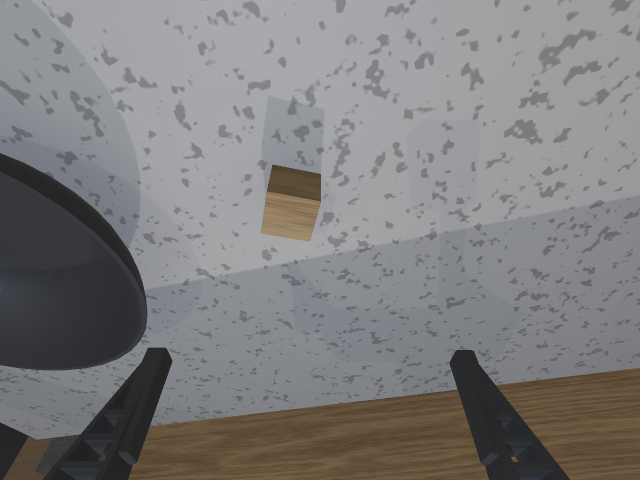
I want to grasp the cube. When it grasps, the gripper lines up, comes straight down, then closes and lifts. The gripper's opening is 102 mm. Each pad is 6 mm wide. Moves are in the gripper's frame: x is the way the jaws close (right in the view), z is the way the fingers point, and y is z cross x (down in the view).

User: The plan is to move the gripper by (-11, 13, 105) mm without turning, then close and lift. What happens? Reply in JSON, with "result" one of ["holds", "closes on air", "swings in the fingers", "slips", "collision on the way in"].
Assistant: {"result": "holds"}

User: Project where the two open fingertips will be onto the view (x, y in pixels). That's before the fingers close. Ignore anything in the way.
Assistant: (213, 211) and (378, 214)
